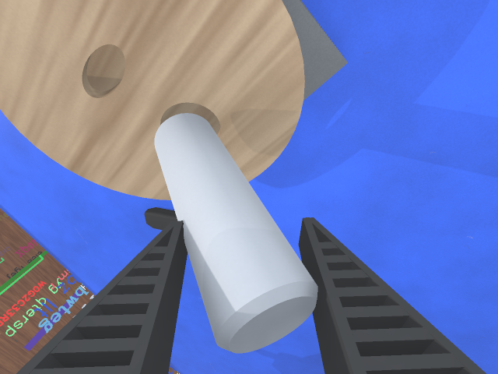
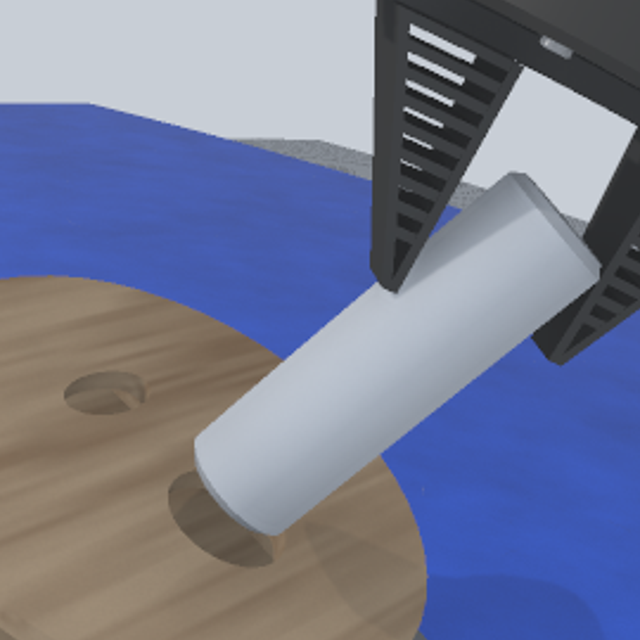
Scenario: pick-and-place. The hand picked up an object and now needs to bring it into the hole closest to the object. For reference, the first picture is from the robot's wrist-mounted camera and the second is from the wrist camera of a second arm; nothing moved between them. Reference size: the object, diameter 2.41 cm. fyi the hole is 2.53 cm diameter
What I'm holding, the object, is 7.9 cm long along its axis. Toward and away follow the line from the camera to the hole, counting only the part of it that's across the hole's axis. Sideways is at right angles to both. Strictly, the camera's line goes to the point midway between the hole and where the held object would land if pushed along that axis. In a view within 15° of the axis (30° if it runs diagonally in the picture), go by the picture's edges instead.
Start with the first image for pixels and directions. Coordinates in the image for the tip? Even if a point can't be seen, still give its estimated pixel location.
(184, 138)

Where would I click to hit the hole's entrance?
(191, 129)

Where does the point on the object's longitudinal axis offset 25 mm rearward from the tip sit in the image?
(201, 174)

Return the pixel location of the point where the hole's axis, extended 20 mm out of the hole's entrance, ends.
(186, 161)

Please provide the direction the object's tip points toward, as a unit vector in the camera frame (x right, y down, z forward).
[-0.40, -0.61, 0.68]

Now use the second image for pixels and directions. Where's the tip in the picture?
(232, 489)

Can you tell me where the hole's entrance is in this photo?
(227, 517)

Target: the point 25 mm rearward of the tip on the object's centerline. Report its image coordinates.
(331, 408)

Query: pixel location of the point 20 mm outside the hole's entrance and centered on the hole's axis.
(275, 444)

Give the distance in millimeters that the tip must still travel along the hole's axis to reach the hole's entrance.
6.6 mm

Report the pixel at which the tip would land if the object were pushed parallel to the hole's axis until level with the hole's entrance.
(217, 513)

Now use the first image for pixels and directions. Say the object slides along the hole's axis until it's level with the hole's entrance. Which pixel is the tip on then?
(185, 129)

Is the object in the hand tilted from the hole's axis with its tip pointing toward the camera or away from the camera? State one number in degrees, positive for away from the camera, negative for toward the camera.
12.3

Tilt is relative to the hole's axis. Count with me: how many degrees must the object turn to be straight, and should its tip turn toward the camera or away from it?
12.3 degrees, toward the camera.

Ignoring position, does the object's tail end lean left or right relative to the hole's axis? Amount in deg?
Right, 17.3 degrees

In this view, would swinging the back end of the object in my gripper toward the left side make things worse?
No
